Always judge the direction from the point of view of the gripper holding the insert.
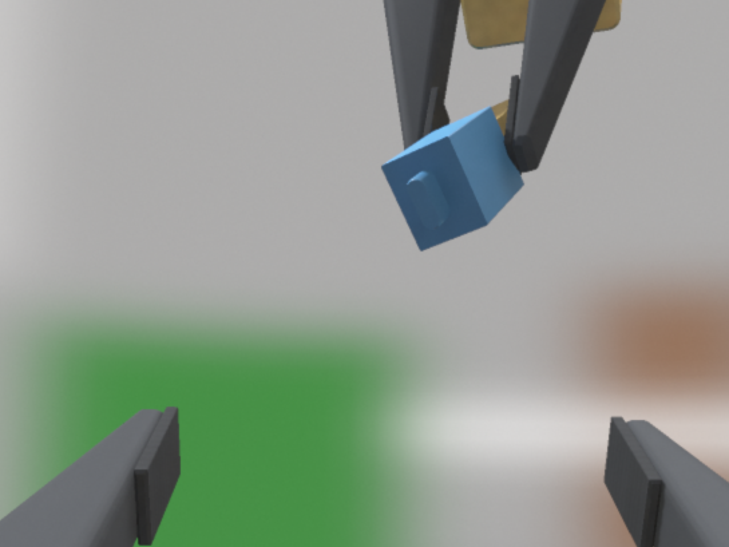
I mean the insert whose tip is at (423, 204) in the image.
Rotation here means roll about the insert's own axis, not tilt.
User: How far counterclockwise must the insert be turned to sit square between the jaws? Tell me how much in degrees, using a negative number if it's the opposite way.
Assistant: +16
